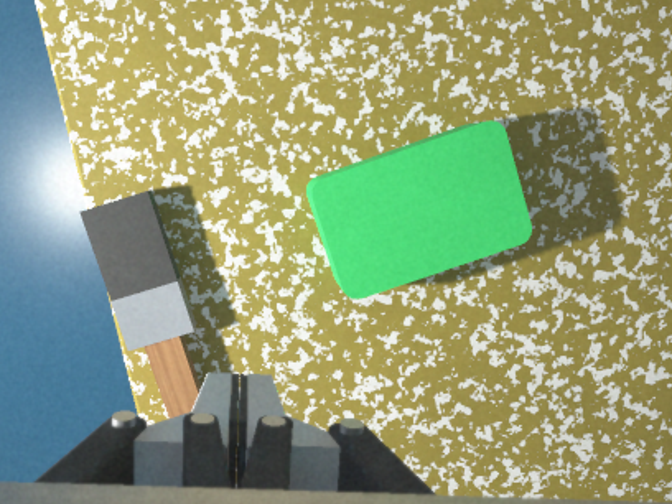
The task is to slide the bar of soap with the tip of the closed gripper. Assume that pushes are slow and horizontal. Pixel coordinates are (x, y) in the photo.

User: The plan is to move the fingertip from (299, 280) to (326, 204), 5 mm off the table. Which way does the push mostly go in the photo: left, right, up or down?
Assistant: up

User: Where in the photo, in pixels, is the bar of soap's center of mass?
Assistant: (414, 209)

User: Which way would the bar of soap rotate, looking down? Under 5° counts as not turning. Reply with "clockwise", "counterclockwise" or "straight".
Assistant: clockwise
